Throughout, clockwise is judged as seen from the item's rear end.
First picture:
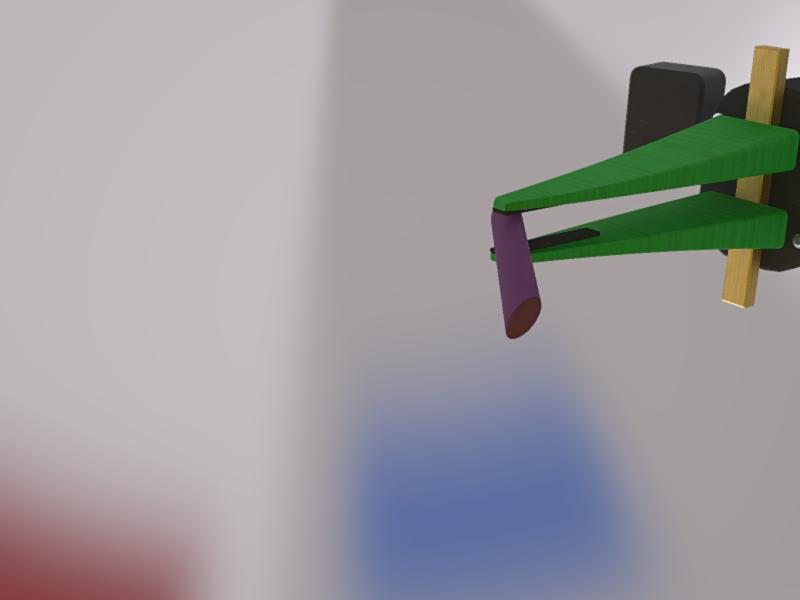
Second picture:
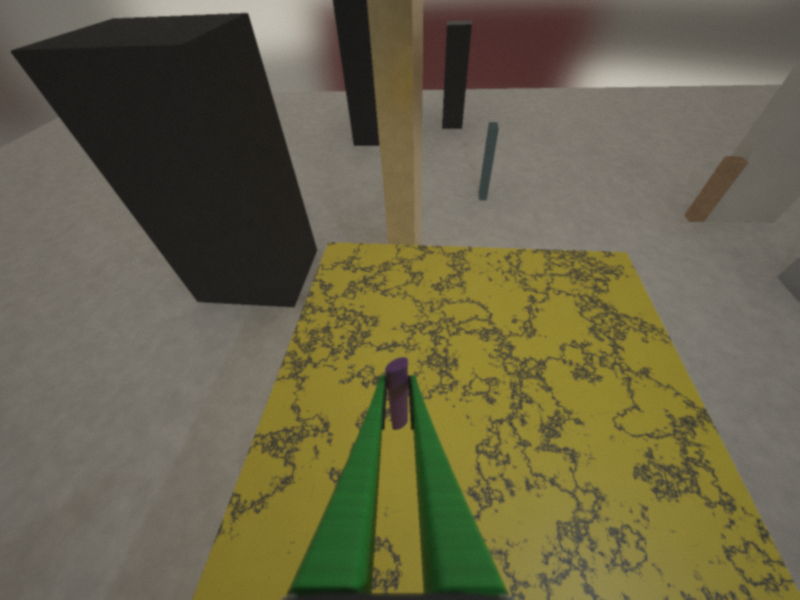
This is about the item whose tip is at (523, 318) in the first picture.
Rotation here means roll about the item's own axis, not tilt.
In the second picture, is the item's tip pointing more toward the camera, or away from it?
Away
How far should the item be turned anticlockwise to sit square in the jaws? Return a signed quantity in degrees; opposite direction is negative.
-31
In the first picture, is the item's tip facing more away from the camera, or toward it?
Toward
